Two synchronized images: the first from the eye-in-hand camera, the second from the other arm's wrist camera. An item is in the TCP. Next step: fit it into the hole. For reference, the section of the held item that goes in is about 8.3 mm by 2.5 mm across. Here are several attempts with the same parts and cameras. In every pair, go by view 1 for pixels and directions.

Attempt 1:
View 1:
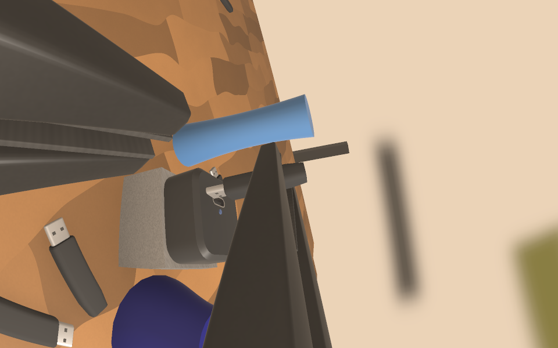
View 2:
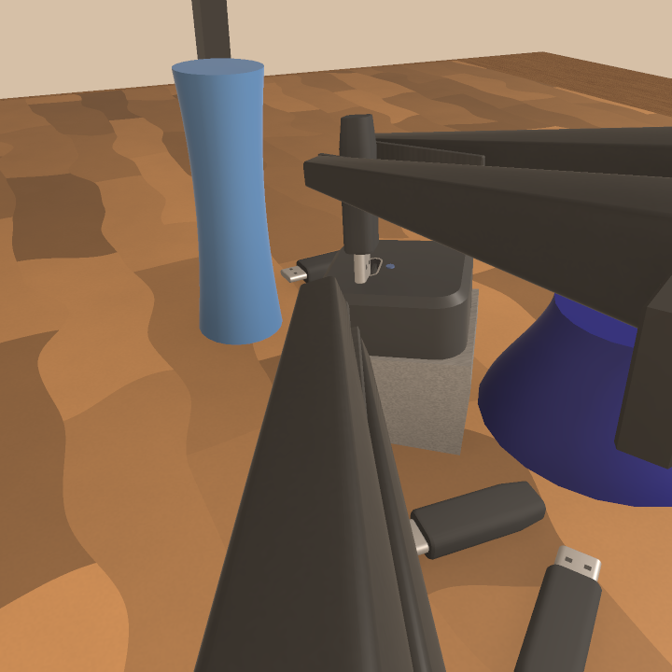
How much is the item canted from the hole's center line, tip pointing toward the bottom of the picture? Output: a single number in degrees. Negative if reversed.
-2.5

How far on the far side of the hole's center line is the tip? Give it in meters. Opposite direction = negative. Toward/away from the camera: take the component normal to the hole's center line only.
-0.0101

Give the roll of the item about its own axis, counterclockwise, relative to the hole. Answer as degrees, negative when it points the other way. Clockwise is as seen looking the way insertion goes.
0.6

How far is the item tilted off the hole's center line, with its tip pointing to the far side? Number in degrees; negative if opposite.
-8.2
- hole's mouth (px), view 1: (218, 201)
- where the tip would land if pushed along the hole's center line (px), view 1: (204, 194)
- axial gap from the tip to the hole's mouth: 0.0023 m

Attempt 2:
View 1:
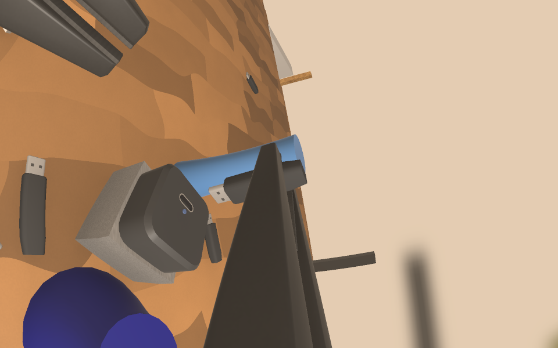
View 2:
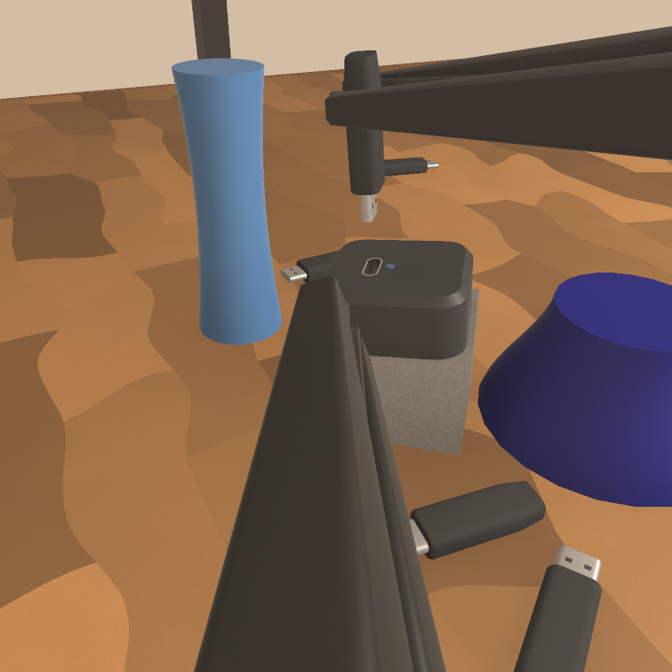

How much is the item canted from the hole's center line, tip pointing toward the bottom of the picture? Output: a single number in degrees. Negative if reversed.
0.0

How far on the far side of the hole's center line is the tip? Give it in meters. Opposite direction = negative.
0.0000

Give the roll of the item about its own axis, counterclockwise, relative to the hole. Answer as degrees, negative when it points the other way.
0.0

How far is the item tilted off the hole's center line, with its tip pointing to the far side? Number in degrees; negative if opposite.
0.0
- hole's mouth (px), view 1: (186, 202)
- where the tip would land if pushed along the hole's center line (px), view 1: (186, 202)
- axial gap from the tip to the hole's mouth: 0.0128 m
